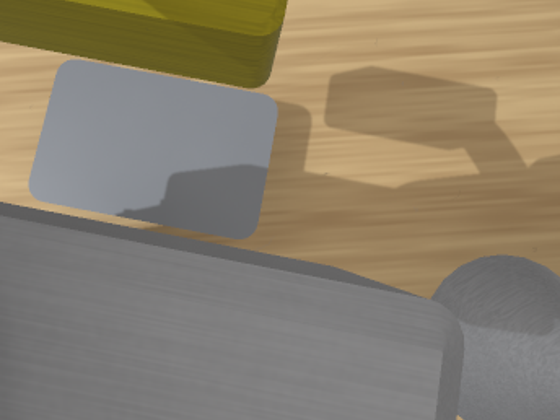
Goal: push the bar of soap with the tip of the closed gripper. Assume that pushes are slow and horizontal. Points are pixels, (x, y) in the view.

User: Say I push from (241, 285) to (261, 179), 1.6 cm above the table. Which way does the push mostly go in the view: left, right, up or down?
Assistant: up

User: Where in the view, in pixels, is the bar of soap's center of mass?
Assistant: (159, 152)

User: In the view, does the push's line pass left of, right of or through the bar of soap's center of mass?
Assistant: Right of it

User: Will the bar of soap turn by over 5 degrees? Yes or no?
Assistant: Yes
